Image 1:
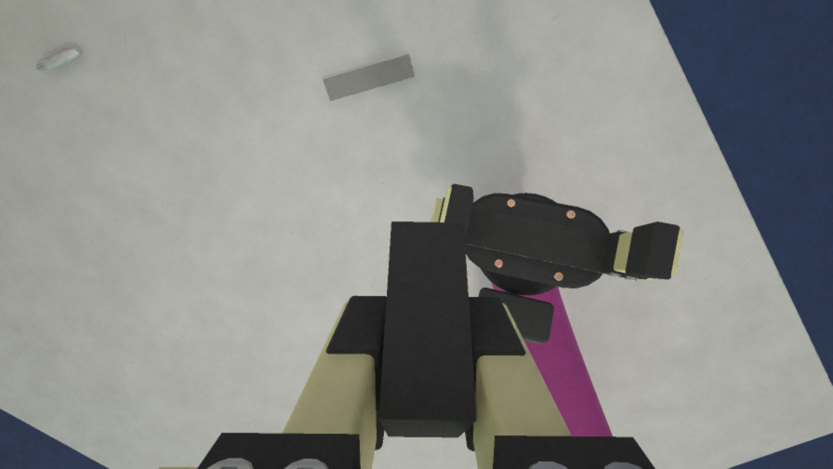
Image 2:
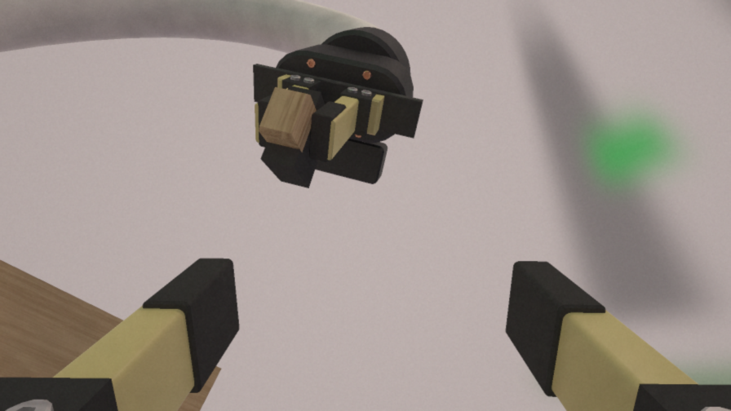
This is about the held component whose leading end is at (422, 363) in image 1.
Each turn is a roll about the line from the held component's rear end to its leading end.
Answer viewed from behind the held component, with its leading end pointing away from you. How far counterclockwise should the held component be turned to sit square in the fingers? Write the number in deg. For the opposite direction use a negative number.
0
